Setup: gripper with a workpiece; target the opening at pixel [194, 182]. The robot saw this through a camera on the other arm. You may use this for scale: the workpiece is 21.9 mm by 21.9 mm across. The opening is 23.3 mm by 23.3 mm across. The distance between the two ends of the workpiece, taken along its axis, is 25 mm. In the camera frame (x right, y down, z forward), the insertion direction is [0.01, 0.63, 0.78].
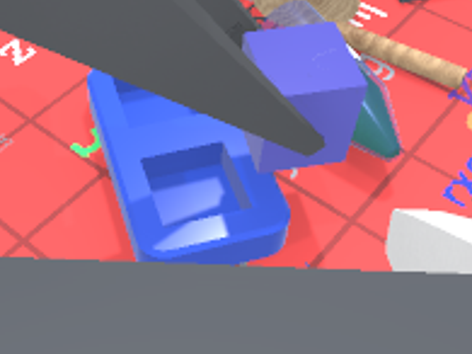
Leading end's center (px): (288, 134)
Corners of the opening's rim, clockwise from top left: (139, 158), (223, 141), (252, 207), (163, 228)
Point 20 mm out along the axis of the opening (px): (197, 129)
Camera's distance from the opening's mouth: 19.0 cm
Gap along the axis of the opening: 11.2 mm
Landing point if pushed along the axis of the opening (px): (282, 163)
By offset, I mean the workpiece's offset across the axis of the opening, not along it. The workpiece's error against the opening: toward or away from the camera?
Away
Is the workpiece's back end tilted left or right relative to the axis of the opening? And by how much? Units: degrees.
1° right
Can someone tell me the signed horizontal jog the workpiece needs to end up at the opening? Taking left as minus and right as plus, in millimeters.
-22.0 mm
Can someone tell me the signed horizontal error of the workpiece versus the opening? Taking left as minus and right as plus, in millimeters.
+22.0 mm
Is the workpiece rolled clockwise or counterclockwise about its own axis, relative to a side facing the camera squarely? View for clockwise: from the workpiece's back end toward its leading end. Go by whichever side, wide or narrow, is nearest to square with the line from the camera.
Counterclockwise
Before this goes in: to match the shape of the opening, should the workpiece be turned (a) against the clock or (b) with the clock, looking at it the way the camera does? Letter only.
a
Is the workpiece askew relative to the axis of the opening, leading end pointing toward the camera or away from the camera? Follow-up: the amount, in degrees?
0°
